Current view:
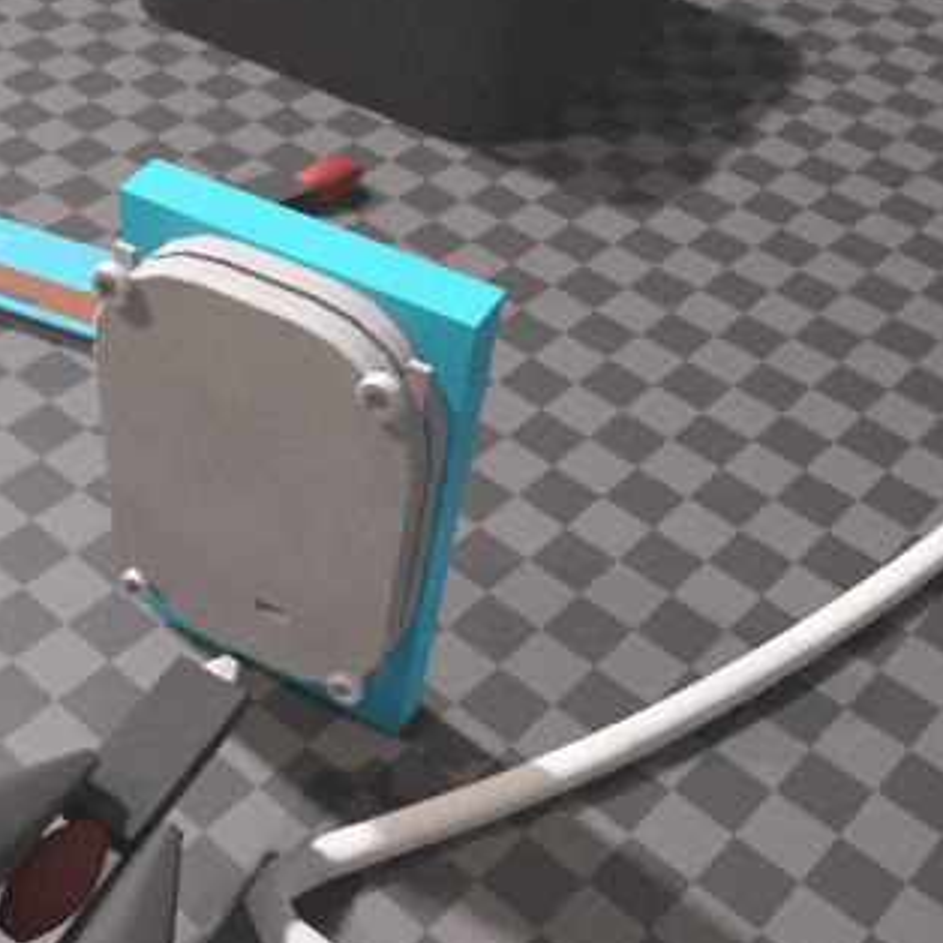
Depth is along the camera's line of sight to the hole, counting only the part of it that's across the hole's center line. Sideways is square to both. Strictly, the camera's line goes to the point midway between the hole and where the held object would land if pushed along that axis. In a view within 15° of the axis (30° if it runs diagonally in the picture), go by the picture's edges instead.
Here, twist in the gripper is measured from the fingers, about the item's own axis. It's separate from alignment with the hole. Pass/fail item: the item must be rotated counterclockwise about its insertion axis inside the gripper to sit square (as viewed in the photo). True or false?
False
